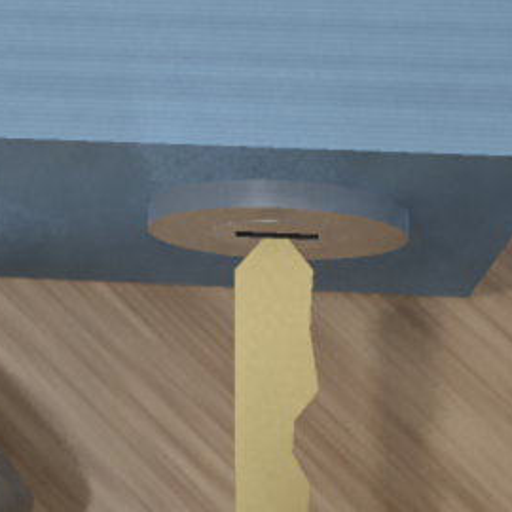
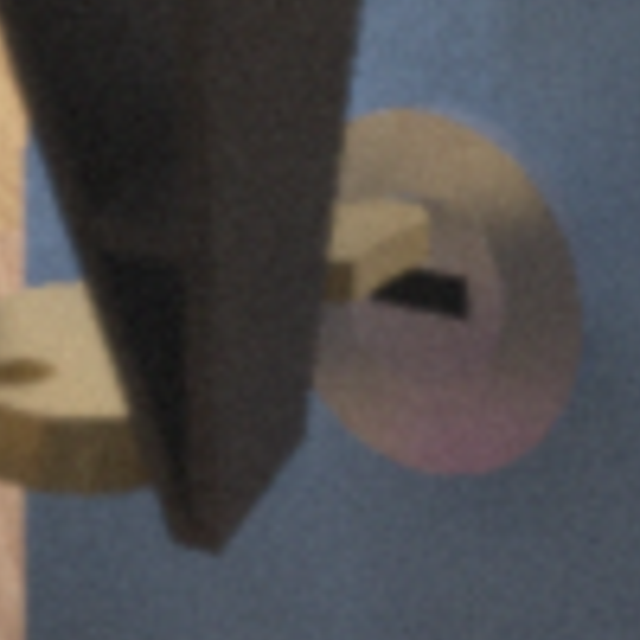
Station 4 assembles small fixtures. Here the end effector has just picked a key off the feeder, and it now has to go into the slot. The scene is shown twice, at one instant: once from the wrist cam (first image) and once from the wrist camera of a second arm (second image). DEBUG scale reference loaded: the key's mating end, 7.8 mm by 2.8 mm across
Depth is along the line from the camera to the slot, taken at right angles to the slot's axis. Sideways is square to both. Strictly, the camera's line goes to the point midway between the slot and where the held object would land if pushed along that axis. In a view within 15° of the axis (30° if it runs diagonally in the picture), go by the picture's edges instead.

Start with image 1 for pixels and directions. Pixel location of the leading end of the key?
(275, 241)
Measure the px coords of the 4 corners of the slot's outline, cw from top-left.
(235, 230), (319, 233), (318, 240), (236, 236)
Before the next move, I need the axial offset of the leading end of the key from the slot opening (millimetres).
1.6
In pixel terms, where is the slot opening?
(277, 235)
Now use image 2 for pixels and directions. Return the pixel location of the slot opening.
(419, 289)
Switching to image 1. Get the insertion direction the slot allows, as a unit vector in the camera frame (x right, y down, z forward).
[0.06, -0.93, 0.36]
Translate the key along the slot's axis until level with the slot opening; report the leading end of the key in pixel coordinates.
(276, 224)
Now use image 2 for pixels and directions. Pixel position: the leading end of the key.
(406, 222)
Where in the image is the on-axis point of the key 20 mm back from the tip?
(256, 294)
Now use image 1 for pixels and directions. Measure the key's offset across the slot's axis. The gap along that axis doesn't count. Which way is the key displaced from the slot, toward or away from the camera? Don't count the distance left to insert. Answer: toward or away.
toward
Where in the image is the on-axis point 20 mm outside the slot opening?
(271, 445)
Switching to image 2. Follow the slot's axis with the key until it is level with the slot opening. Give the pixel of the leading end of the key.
(417, 217)
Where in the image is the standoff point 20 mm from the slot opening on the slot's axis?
(261, 369)
